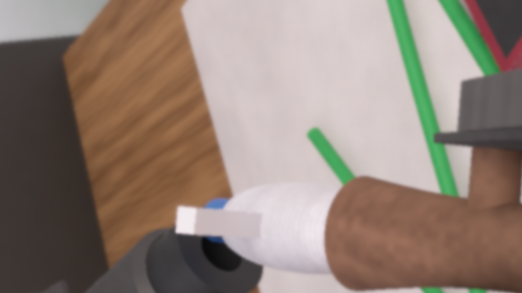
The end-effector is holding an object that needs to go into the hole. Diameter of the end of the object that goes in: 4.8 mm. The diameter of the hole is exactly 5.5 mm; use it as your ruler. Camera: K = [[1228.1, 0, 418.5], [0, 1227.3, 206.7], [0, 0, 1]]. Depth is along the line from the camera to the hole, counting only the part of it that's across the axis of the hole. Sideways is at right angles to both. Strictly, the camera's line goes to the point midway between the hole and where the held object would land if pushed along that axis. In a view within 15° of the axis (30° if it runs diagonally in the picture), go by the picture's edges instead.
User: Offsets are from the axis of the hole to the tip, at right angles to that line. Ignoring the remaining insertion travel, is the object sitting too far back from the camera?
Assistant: No.
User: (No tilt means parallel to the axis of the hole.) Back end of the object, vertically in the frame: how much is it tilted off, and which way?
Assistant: 31°, down
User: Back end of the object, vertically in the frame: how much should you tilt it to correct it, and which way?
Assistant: 31°, up
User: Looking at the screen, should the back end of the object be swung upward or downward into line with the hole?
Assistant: upward
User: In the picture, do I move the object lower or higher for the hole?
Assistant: Move it lower in the picture.
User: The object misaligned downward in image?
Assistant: No
